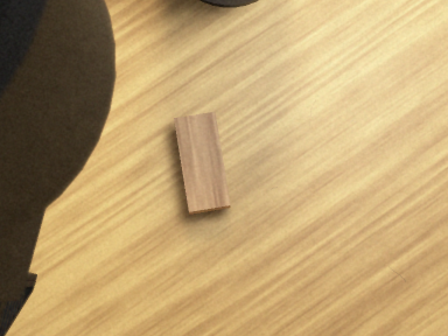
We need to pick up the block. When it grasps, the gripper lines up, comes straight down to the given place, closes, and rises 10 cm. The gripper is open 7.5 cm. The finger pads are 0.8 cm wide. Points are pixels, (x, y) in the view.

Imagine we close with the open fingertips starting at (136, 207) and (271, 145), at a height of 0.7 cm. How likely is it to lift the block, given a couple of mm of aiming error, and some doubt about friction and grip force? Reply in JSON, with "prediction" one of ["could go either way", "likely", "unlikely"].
{"prediction": "likely"}
